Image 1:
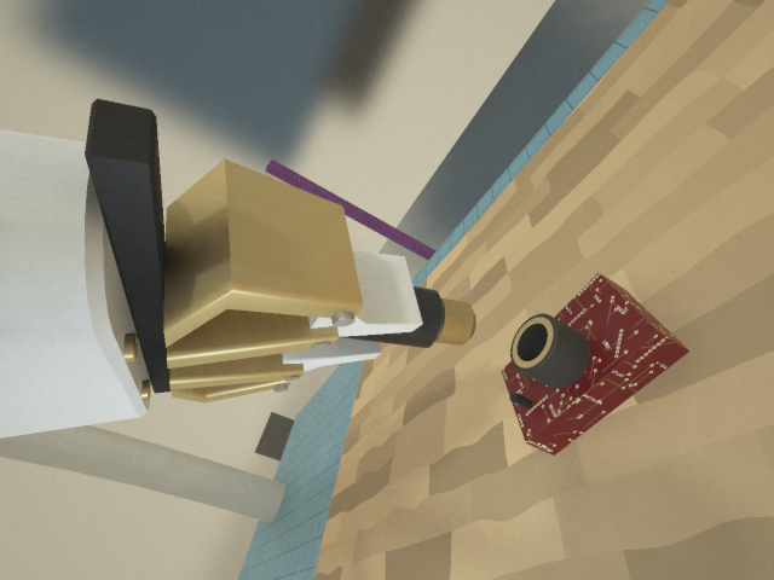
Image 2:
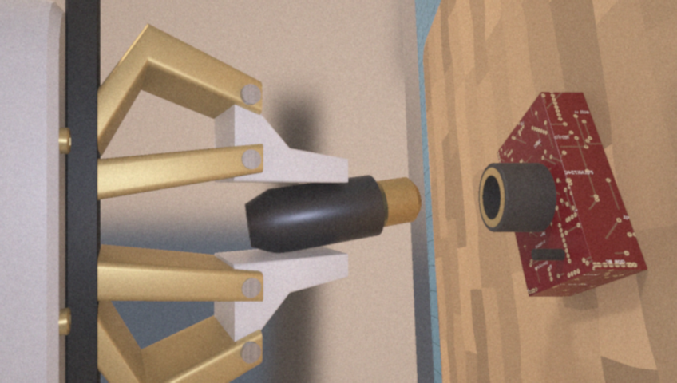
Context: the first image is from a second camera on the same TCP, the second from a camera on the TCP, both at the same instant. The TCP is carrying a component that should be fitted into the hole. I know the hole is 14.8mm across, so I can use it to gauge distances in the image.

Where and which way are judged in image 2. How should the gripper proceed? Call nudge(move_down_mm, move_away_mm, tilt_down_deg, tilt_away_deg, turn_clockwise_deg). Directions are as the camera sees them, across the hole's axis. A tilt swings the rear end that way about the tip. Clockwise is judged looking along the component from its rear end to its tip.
nudge(-0.3, 5.7, -8, 15, 0)
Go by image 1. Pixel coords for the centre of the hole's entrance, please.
(531, 342)
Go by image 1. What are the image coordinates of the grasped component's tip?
(468, 324)
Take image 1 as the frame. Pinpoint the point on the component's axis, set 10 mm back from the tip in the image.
(440, 320)
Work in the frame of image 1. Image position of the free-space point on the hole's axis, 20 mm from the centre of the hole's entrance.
(487, 318)
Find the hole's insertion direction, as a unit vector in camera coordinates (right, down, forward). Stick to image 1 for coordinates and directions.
[0.86, 0.44, 0.25]
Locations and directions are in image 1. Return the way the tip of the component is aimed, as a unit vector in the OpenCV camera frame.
[0.95, 0.16, 0.28]
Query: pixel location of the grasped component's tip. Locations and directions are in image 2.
(413, 198)
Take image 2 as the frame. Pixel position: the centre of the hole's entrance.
(491, 197)
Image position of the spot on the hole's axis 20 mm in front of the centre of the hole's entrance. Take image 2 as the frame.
(430, 197)
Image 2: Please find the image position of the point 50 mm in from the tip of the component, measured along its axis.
(252, 224)
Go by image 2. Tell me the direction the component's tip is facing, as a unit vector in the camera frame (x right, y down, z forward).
[0.95, -0.14, 0.26]
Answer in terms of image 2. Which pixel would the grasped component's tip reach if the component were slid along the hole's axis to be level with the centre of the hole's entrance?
(498, 198)
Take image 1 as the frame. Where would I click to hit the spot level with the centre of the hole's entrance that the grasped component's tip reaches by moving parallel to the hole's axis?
(531, 356)
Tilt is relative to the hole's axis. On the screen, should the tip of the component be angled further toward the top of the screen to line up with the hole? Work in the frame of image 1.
No
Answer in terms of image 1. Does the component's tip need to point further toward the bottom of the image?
Yes
